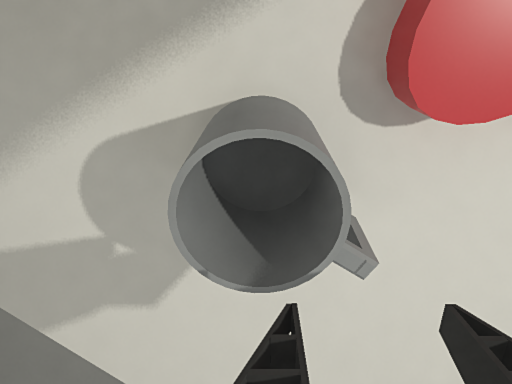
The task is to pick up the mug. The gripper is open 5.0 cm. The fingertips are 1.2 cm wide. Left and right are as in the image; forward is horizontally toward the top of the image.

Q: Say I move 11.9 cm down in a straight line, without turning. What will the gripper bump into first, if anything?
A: The mug
